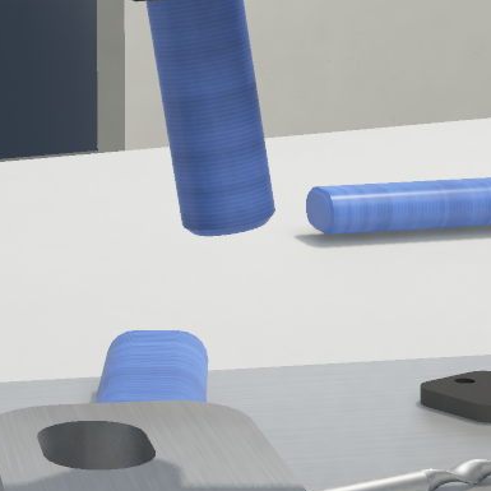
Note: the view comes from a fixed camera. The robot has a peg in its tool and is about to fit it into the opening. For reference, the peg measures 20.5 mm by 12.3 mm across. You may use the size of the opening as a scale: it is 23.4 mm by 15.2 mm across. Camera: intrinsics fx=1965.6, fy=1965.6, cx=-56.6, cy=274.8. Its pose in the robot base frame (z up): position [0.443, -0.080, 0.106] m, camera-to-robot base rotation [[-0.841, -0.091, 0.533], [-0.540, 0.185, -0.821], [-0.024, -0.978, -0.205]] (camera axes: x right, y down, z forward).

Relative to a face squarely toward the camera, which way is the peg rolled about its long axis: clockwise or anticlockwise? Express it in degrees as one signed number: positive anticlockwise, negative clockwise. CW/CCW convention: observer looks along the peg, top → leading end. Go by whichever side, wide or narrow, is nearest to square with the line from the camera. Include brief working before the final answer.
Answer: Across its leading end, its midline runs from (192, 225) to (266, 214)
Square to the camera, that would run from (192, 226) to (266, 214)
So it's rolled about 1° clockwise
Answer: -1

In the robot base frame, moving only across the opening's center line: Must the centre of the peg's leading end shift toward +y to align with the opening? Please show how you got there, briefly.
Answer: Move to the right ≈ -18.1 mm, along [-0.89, -0.45, 0.00]
Move further from the camera ≈ -2.4 mm, along [0.45, -0.89, 0.00]
y: -18.1 × -0.45 + -2.4 × -0.89 = 10.3 mm
Answer: yes

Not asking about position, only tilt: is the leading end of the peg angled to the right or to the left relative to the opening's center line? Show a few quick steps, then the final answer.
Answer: Leading end at (229, 220)
20 mm back along its center line: (206, 73)
If it were straight, that would be at (230, 70)
The difference has a component of 24.0 px to the left
At about 7.67 px/mm, that's 24.0 / 7.67 = 3.1 mm
Its top leans asin(3.1 / 20) = 9° that way, so its leading end points to the right
Answer: right

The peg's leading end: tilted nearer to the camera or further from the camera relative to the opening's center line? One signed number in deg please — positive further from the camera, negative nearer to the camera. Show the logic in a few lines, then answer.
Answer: If it were straight, the peg would be seen about 80° from end-on
It's seen about 78° from end-on
Its top leans 80 - 78 = 2° nearer to the camera, so its leading end points further from the camera
Answer: 2

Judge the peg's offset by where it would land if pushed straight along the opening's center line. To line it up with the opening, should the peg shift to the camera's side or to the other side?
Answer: the camera's side

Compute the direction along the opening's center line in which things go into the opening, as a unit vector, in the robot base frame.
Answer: [0.00, 0.00, -1.00]

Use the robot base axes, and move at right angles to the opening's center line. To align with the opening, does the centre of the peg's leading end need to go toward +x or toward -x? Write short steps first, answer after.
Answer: Move to the right ≈ -18.1 mm, along [-0.89, -0.45, 0.00]
Move further from the camera ≈ -2.4 mm, along [0.45, -0.89, 0.00]
x: -18.1 × -0.89 + -2.4 × 0.45 = 15.0 mm
Answer: +x

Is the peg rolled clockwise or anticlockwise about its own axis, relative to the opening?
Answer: clockwise

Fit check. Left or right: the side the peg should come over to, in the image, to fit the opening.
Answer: Left

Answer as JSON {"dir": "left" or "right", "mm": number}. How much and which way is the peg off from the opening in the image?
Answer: {"dir": "right", "mm": 18.1}

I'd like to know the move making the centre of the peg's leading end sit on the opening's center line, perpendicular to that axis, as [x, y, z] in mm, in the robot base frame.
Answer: [15.1, 10.2, 0.0]

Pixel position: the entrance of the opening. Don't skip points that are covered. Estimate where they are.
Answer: (95, 444)

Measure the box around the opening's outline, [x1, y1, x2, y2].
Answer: [37, 420, 155, 469]

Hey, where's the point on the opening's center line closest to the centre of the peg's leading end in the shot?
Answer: (93, 224)
